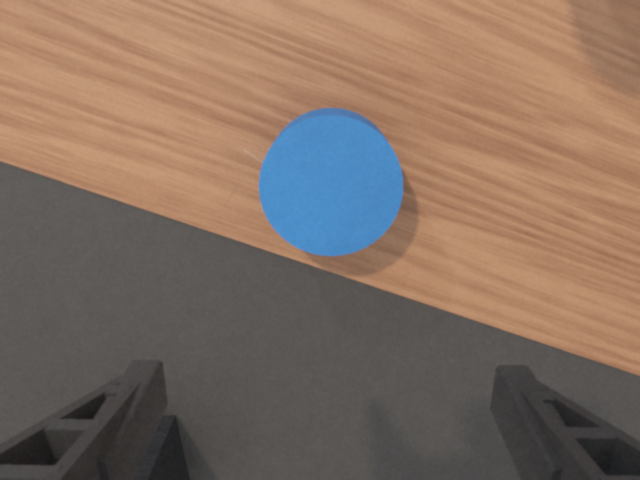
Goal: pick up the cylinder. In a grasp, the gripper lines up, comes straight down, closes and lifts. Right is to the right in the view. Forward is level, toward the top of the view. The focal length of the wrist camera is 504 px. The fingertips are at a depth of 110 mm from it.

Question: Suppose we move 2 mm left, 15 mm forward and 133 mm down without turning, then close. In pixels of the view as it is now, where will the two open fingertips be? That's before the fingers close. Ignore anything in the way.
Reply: (248, 174) and (404, 175)

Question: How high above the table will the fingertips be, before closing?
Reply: 18 mm

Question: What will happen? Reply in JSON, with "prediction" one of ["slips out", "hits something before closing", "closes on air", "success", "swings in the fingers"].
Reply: {"prediction": "success"}
